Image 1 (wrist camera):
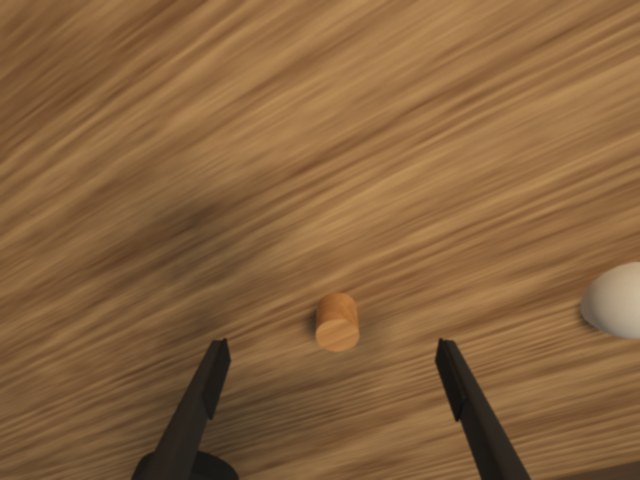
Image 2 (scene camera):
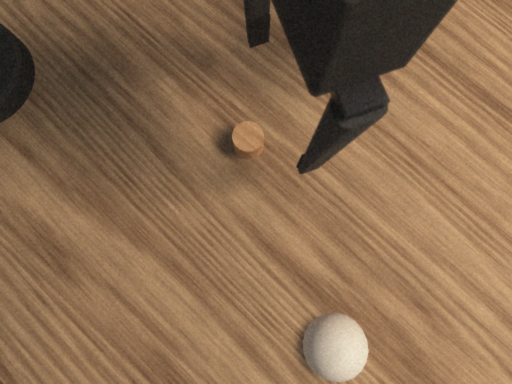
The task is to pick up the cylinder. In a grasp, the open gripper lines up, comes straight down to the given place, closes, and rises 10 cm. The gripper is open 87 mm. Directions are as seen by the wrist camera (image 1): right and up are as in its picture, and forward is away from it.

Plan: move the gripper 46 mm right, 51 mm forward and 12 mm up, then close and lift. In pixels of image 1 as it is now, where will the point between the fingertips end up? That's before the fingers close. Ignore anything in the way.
(409, 300)

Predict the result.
A finger hits the cylinder on the way in.
